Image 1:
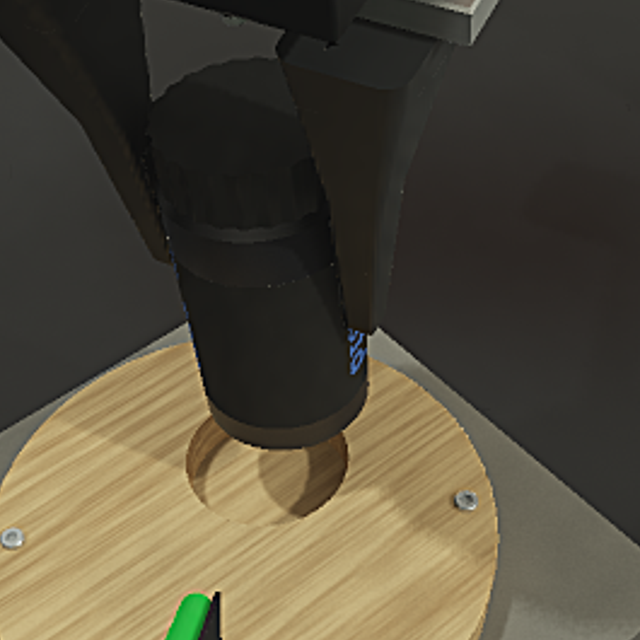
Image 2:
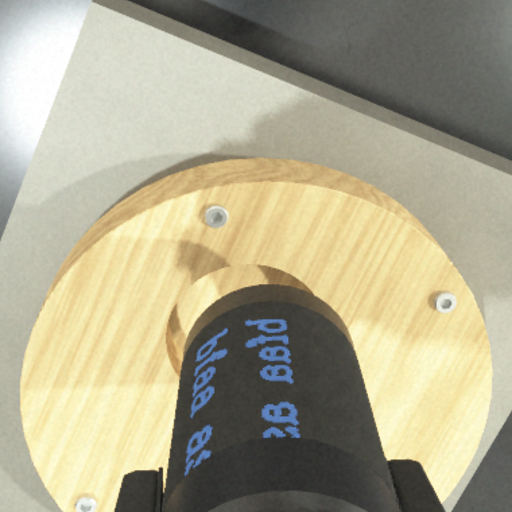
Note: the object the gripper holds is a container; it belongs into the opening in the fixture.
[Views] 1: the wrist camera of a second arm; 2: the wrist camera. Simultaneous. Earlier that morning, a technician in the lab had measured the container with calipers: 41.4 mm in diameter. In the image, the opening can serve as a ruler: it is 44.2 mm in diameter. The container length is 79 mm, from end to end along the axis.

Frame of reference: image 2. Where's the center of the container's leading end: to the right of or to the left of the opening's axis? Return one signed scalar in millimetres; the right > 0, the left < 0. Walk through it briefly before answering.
Leading end at (268, 357), opening at (246, 337)
Gap along the axis ≈ 20.5 mm
Pushed straight in, it lands at (261, 312)
Its miss has a component of 17.8 px to the right
Scale that way ≈ 3.68 px/mm
Offset = 17.8 / 3.68 = 4.8 mm
=> 4.8
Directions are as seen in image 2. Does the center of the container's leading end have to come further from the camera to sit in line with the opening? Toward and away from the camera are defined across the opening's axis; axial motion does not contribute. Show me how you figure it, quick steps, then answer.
Image 2: leading end at (268, 357), opening at (246, 337)
Image 1: leading end at (288, 393), opening at (267, 457)
Let g be the gap along the axis, d the offset away from image 2's camera, and s the offset to the right in image 2
s ≈ 4.8 mm
In image 2 it looks 5.2 mm out along the axis: 0.55 g + 0.84 d - 0.02 s = 5.2
In image 1 it looks 15.6 mm out along the axis: 0.6 g - 0.7 d - 0.37 s = 15.6
Solving: g = 20.6 mm, d = -7.2 mm
=> yes
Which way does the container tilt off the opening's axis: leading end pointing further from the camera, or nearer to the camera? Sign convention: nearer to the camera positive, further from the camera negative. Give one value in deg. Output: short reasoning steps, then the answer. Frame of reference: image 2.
Leading end at (268, 357)
30 mm back along its center line: (274, 444)
If it were straight, that would be at (282, 447)
The difference has a component of 3.4 px nearer to the camera
At about 4.17 px/mm, that's 3.4 / 4.17 = 0.8 mm
Its tail end leans asin(0.8 / 30) = 2° that way, so its leading end points further from the camera
=> -2
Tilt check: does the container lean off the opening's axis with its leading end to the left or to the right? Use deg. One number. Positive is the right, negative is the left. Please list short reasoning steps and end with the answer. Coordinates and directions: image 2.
Leading end at (268, 357)
30 mm back along its center line: (274, 444)
If it were straight, that would be at (282, 447)
The difference has a component of 7.8 px to the left
At about 4.98 px/mm, that's 7.8 / 4.98 = 1.6 mm
Its tail end leans asin(1.6 / 30) = 3° that way, so its leading end points to the right
=> 3
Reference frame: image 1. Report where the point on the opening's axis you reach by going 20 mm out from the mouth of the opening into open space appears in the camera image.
(260, 410)
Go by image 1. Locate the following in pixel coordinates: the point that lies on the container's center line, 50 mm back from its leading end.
(265, 234)
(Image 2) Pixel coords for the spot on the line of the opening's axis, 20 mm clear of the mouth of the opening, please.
(252, 384)
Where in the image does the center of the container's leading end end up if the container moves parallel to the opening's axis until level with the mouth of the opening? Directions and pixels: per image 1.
(293, 442)
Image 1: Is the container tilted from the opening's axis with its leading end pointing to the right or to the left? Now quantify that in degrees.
right, 2 degrees
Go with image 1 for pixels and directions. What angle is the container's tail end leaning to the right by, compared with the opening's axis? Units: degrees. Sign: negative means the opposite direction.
-2
